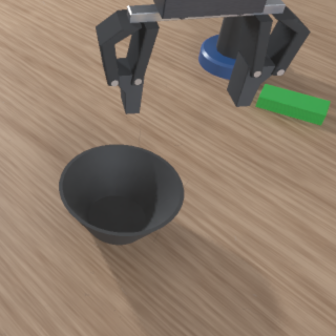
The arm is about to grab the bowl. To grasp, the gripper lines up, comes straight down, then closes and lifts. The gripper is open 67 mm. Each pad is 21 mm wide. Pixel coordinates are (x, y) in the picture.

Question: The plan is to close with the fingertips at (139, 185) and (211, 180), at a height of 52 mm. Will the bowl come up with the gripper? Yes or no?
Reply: No
